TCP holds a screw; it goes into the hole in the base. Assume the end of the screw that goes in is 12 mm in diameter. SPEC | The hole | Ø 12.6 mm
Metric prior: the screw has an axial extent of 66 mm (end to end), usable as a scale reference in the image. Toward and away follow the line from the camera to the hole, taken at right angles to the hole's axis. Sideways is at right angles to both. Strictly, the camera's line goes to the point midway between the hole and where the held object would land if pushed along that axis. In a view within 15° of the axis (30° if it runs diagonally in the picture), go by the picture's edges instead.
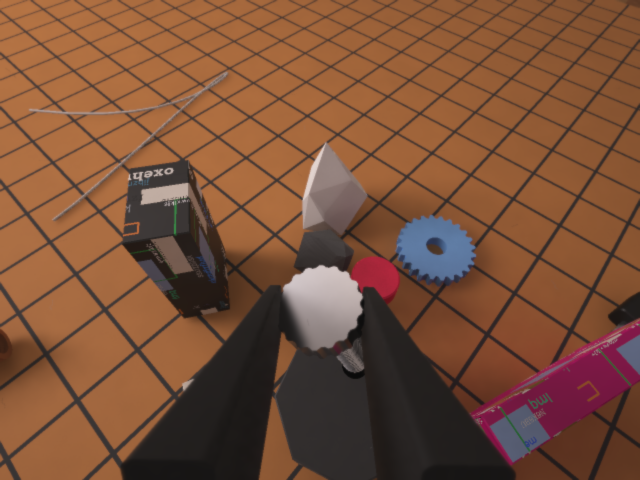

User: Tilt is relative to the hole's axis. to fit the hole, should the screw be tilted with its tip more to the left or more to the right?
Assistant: left
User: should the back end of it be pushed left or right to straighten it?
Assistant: right
